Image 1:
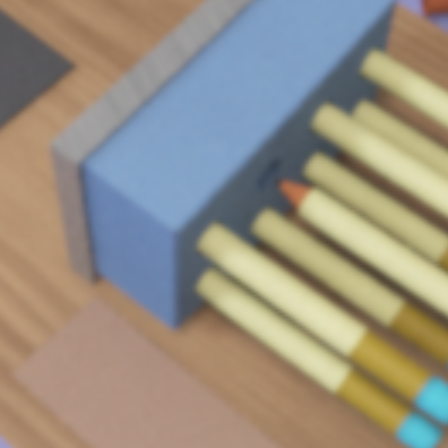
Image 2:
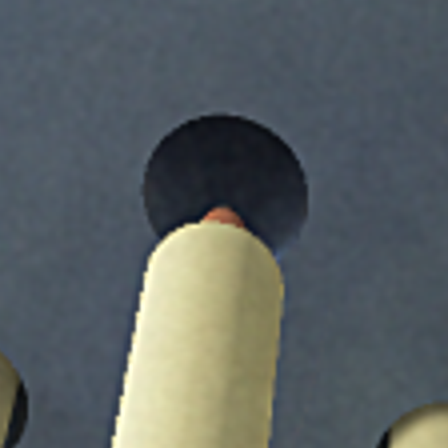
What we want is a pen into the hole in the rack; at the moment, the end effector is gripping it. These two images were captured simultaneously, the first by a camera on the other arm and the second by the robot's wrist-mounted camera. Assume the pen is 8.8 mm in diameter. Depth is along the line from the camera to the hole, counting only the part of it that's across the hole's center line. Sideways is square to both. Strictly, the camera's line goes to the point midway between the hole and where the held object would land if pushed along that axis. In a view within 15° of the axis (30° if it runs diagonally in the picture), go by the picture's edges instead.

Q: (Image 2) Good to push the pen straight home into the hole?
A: Yes. It's lined up and straight, so slide it straight in.
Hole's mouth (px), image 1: [268, 175]
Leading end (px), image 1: [275, 179]
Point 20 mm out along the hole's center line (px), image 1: [325, 213]
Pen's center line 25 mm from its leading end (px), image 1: [346, 227]
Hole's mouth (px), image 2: [225, 196]
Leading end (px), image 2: [226, 209]
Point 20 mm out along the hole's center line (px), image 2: [205, 334]
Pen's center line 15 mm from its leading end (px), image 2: [211, 312]
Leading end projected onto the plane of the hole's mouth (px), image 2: [228, 195]
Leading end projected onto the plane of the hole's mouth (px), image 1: [268, 175]
